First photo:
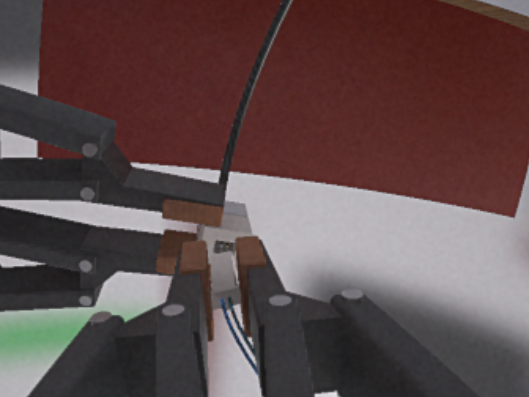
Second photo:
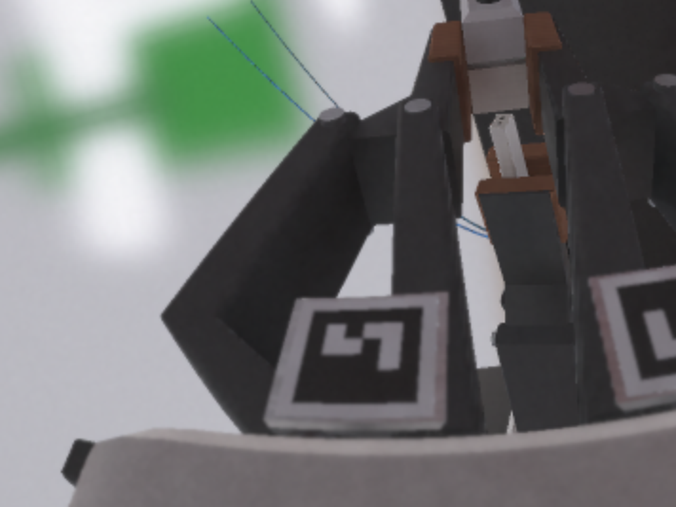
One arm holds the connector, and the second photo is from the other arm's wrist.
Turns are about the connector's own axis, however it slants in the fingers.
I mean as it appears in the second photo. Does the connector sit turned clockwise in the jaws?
yes
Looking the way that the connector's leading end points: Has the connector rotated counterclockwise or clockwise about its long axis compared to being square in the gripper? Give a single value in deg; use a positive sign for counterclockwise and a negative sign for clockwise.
9
